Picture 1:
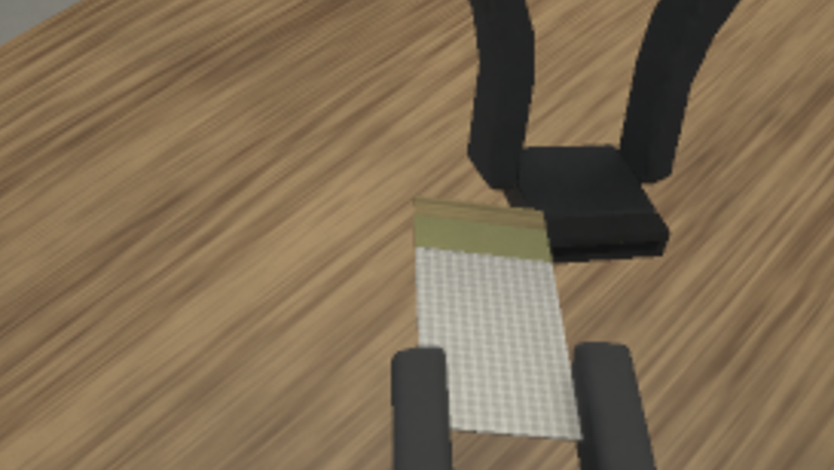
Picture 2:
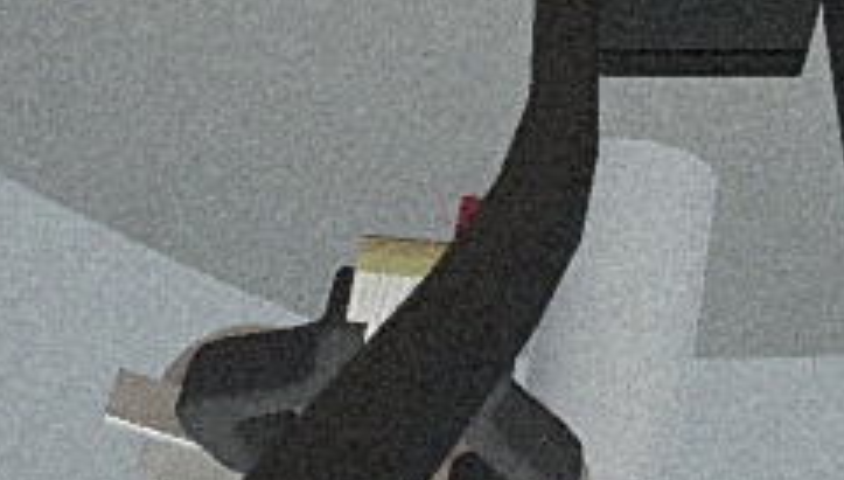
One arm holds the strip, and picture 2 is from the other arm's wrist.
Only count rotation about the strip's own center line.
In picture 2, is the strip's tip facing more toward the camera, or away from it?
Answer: toward
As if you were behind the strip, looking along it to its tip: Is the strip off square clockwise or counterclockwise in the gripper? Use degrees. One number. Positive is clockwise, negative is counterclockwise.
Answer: 10
